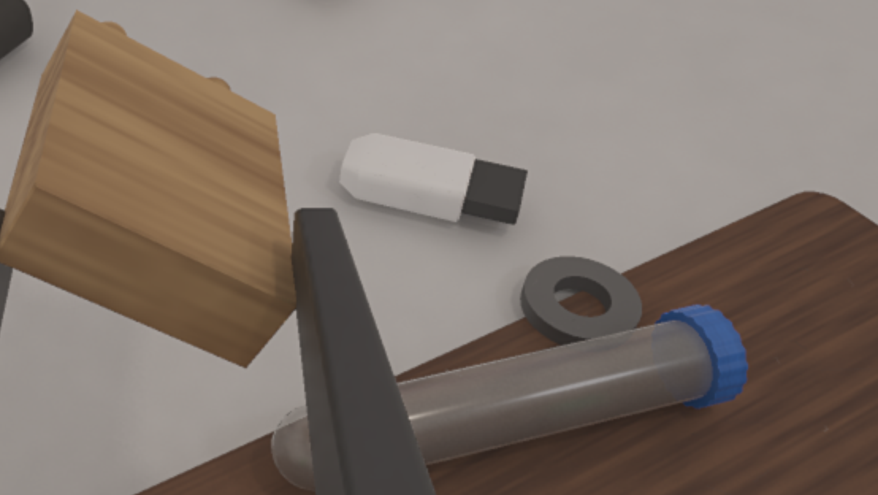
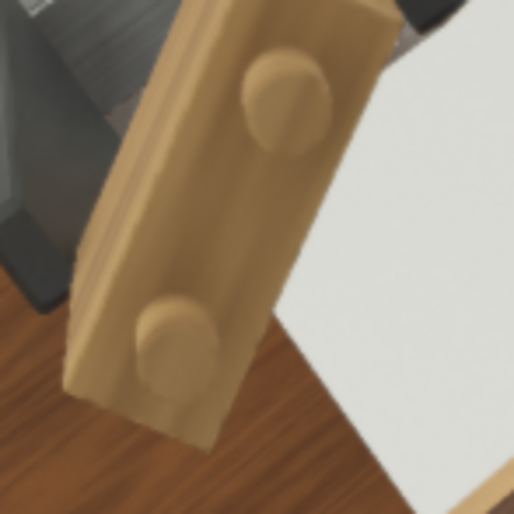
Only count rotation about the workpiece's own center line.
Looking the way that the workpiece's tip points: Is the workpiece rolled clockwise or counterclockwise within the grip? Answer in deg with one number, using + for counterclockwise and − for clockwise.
-30.1
